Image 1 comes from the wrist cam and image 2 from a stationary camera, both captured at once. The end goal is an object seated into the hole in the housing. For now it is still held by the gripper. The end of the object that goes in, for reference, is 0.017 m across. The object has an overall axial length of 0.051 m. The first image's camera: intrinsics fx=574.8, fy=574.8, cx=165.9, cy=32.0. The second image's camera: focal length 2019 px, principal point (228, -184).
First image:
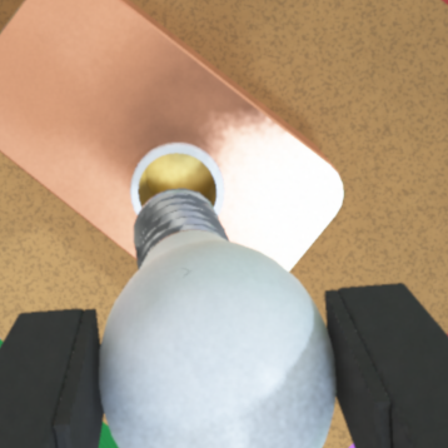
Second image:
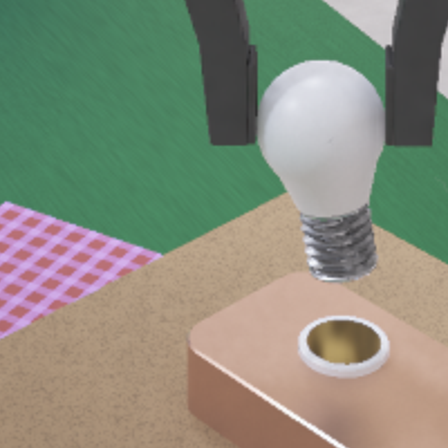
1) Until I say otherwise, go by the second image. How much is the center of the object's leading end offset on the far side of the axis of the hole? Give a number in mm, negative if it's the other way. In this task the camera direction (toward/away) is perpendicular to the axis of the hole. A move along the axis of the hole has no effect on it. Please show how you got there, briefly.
The second image: leading end at (343, 267), hole at (343, 341)
The first image: leading end at (176, 228), hole at (177, 192)
Let g be the gap along the axis, d the offset away from the second image's camera, and s the offset to the right in the second image
s ≈ -0.6 mm
In the second image it looks 16.7 mm out along the axis: 0.81 g + 0.58 d = 16.7
In the first image it looks 6.6 mm out along the axis: 0.31 g + 0.93 d + 0.2 s = 6.6
Solving: g = 20.3 mm, d = 0.5 mm
=> 0.5
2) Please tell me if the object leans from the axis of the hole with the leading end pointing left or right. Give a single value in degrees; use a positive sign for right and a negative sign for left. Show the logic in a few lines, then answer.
Leading end at (343, 267)
50 mm back along its center line: (312, 68)
If it were straight, that would be at (350, 79)
The difference has a component of 38.9 px left
At about 4.4 px/mm, that's 38.9 / 4.4 = 8.8 mm
Its tail end leans asin(8.8 / 50) = 10° that way, so its leading end points right
=> 10
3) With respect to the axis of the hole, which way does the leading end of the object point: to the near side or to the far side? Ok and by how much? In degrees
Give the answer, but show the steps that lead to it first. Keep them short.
If it were straight, the object would be seen about 56° from end-on
It's seen about 64° from end-on
Its tail end leans 64 - 56 = 8° to the far side, so its leading end points to the near side
=> 8° to the near side
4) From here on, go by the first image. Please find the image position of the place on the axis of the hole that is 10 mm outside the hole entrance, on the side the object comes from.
(175, 207)
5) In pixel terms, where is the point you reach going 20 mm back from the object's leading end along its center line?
(194, 290)
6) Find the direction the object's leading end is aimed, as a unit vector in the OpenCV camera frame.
[-0.13, -0.15, 0.98]
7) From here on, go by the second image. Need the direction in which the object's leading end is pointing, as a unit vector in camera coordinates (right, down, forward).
[0.16, 0.96, 0.22]
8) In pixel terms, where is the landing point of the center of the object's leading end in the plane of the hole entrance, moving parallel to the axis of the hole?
(341, 340)
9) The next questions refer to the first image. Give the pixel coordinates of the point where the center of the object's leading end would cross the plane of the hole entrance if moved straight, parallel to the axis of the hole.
(180, 194)
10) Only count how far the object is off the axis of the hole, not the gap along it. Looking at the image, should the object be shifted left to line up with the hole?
Yes
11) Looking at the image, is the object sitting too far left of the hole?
No
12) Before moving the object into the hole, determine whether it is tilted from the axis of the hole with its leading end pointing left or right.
left
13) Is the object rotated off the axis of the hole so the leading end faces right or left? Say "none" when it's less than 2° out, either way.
left
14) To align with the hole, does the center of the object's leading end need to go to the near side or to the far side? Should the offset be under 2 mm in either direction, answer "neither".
neither
